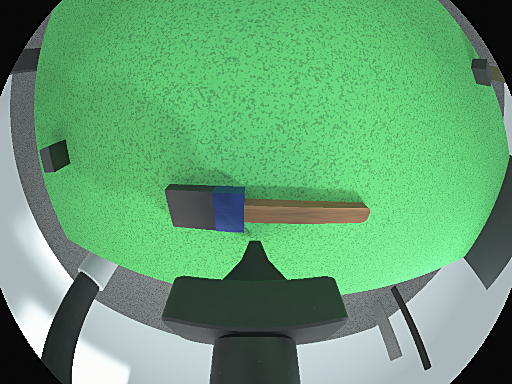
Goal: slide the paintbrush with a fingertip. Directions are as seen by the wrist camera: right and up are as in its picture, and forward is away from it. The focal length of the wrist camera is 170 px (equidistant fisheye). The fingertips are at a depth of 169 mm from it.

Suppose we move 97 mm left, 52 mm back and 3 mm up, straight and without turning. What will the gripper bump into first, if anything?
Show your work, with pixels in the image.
Path of the gripper's tip: (254, 242) to (141, 248)
Height above the table: 6 mm to 50 mm
Nothing is in the way.
Answer: Nothing
